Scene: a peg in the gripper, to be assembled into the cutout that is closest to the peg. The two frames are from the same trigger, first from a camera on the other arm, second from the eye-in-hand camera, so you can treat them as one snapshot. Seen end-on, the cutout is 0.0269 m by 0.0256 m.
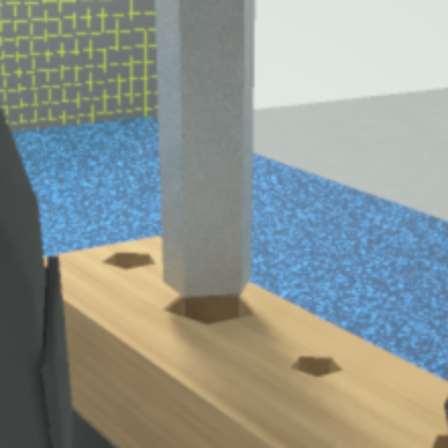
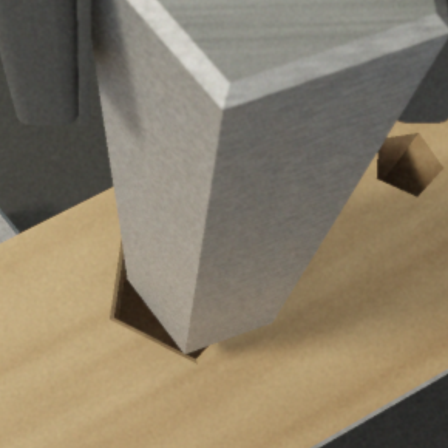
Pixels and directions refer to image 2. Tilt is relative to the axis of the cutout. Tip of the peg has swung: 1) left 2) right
2
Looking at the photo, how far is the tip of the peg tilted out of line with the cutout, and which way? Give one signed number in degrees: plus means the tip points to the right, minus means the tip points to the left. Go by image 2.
2°
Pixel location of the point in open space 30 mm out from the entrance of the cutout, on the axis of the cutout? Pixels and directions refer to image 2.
(191, 239)
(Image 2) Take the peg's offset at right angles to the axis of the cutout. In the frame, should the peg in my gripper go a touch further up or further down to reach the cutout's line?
up
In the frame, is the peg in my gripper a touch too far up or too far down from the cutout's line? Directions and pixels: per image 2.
down
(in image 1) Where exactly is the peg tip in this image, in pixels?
(208, 287)
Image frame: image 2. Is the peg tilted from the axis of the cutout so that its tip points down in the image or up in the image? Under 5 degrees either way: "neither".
neither
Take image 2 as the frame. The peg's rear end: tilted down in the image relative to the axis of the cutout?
yes
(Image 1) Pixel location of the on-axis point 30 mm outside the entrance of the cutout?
(213, 207)
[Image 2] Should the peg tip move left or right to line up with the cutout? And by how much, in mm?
left, 4 mm
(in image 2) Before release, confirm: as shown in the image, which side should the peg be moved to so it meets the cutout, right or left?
Left
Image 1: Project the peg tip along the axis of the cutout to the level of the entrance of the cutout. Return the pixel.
(208, 310)
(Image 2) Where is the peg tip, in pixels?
(205, 278)
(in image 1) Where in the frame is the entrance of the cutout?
(210, 305)
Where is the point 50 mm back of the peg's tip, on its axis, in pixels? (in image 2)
(219, 203)
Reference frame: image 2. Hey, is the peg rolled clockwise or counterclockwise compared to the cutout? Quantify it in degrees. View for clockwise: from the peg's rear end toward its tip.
clockwise, 27 degrees
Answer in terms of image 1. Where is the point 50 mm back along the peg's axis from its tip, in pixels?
(207, 109)
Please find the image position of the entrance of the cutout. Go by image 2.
(181, 281)
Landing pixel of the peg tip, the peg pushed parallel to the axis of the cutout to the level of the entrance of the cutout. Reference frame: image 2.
(202, 287)
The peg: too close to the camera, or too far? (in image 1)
Too close
